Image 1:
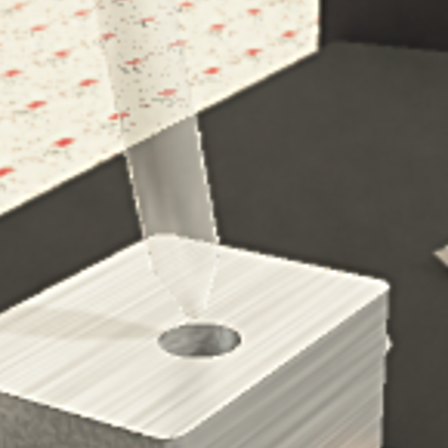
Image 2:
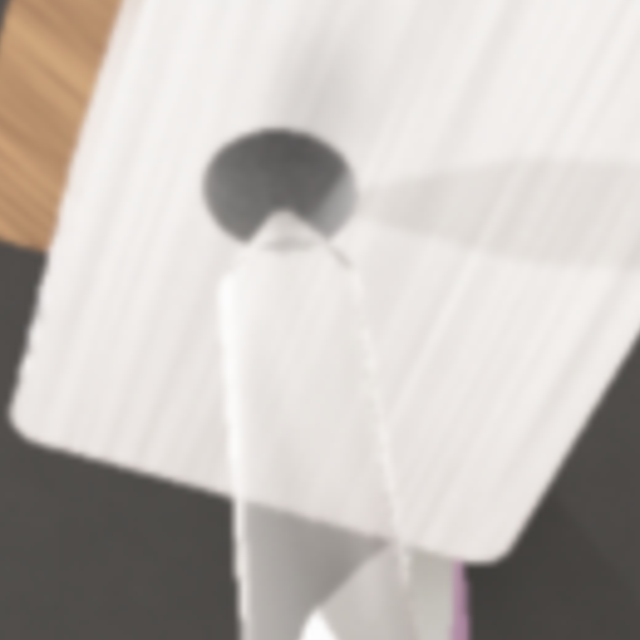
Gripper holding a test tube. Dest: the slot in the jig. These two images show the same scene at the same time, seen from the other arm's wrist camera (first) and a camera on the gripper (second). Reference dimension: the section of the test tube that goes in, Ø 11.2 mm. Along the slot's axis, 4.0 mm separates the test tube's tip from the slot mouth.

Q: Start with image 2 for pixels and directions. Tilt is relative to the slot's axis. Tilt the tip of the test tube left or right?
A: Right
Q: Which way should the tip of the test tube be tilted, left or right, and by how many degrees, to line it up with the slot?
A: Right, 7 degrees
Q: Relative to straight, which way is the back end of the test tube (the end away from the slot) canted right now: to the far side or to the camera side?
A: Camera side
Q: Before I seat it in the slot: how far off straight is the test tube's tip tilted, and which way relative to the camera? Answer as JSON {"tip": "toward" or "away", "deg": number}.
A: {"tip": "away", "deg": 5}
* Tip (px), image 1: (195, 315)
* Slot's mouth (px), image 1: (199, 340)
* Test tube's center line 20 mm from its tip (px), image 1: (172, 197)
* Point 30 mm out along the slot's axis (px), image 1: (193, 156)
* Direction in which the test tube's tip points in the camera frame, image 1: [0.15, 0.80, 0.58]
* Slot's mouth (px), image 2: (279, 191)
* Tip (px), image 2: (283, 225)
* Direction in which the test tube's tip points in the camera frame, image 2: [-0.01, -0.56, 0.83]
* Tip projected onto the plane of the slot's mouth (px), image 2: (286, 196)
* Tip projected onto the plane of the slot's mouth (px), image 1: (196, 338)
